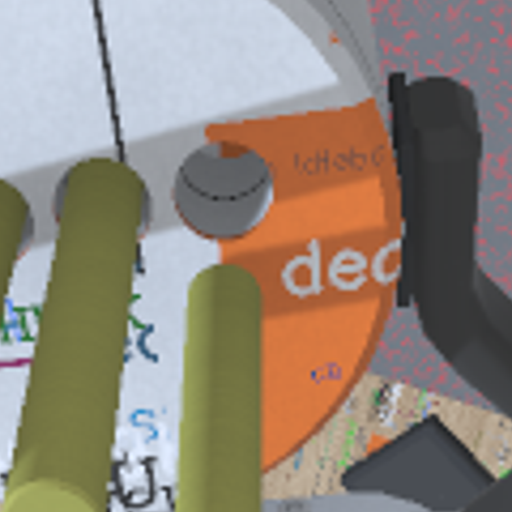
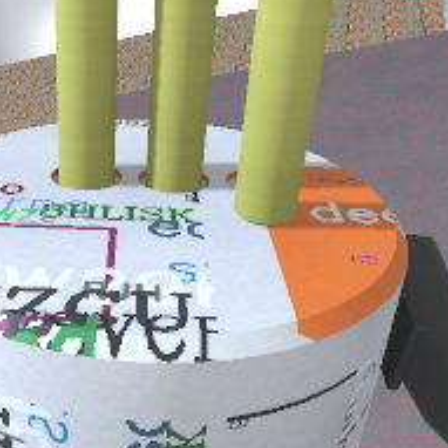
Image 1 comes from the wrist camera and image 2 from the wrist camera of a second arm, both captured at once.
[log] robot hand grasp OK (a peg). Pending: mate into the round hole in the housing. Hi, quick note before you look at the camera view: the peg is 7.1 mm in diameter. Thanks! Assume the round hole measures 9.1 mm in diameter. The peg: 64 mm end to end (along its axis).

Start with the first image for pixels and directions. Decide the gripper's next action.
Tilt the peg's back end 6° nearer to the camera, pivoting on its leading end. Move the peg 9.5 mm nearer to the camera. Then slide it straight in.
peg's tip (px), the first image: x=224, y=294
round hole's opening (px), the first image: x=223, y=193
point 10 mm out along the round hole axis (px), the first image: x=222, y=246
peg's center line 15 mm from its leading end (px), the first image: x=221, y=395
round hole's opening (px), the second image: x=260, y=182
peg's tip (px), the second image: x=264, y=211
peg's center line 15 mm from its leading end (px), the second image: x=282, y=86
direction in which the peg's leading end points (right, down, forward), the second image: [-0.02, 0.80, 0.60]
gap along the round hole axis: 0.5 mm
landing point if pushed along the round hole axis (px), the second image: x=263, y=214
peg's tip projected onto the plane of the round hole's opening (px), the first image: x=224, y=292
